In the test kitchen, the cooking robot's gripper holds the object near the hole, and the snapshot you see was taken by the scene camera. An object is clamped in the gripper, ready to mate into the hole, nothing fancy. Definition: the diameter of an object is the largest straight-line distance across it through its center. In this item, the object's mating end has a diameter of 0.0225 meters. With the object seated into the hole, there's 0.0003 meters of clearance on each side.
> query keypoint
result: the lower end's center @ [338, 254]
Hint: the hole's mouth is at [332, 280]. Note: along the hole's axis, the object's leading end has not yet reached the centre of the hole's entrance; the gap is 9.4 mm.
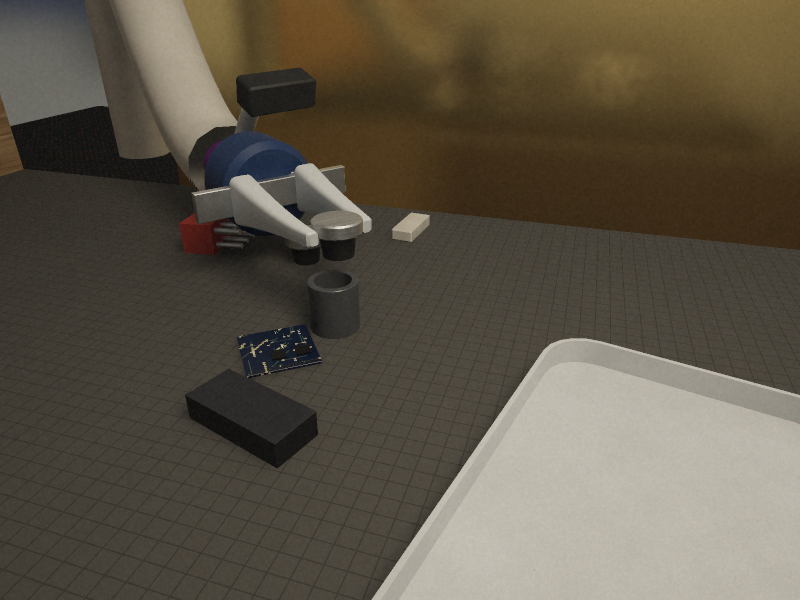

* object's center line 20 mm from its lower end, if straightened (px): [337, 224]
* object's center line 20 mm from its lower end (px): [337, 224]
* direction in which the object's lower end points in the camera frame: [0.01, 0.89, 0.46]
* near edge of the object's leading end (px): [339, 261]
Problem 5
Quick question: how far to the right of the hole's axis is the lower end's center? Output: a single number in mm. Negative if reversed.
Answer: 5
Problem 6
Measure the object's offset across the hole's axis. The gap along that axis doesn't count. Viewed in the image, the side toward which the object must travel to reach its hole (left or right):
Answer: Left
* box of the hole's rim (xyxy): [313, 271, 351, 288]
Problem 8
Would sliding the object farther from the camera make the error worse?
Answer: Yes
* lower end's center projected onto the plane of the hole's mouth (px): [339, 268]
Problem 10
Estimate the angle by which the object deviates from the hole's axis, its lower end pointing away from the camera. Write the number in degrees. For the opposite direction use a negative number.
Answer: -1.2
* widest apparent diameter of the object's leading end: 31 px
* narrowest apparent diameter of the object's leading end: 12 px
